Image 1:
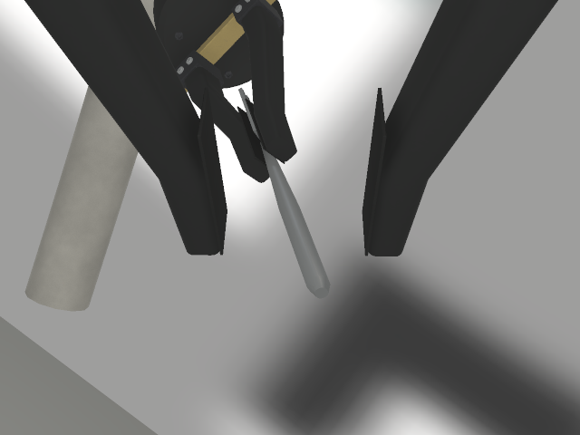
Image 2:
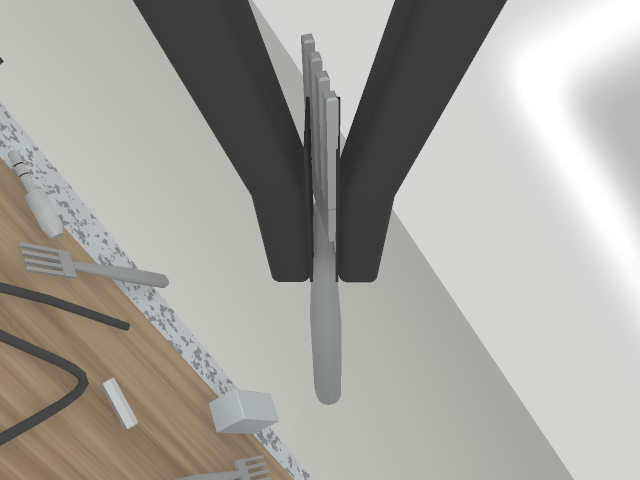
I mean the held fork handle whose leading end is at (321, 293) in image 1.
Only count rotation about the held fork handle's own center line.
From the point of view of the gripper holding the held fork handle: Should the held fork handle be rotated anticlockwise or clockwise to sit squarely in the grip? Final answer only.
Clockwise
